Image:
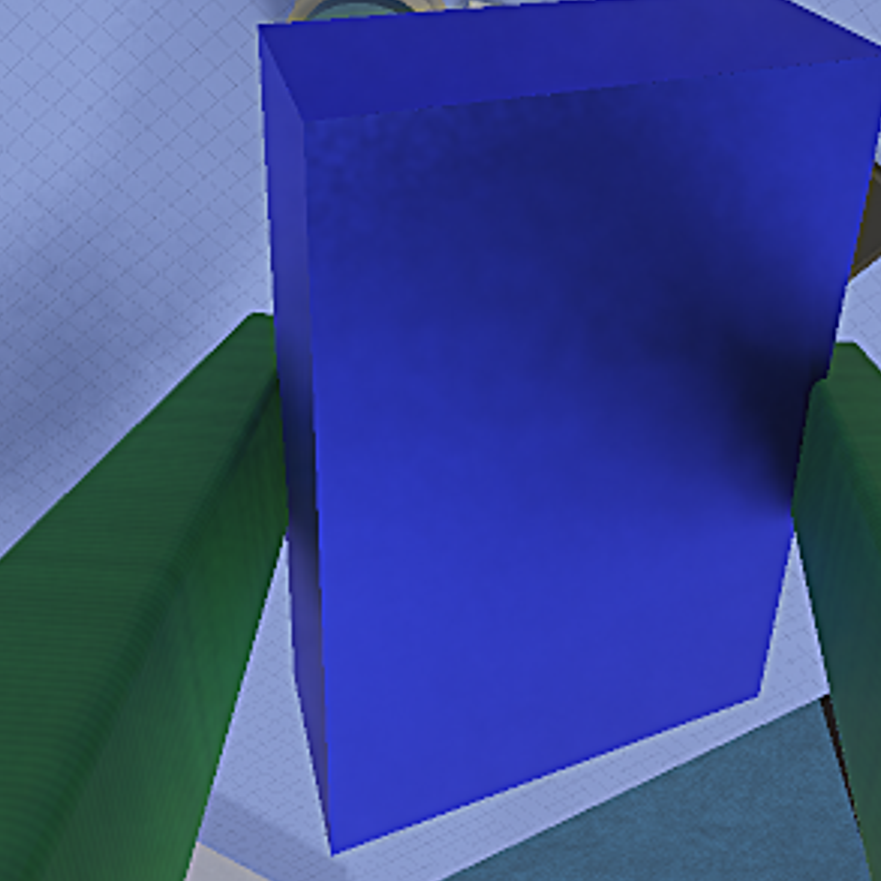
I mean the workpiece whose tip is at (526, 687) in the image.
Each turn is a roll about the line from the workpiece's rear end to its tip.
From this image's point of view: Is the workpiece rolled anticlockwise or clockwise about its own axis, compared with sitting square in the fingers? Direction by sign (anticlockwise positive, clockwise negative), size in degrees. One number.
25

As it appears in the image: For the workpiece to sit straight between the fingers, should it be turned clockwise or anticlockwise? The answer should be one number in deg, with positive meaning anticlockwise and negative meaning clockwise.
-25

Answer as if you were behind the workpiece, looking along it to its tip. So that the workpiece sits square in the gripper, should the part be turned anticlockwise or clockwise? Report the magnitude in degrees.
25° clockwise

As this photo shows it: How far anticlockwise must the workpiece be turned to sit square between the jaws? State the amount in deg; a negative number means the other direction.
-25
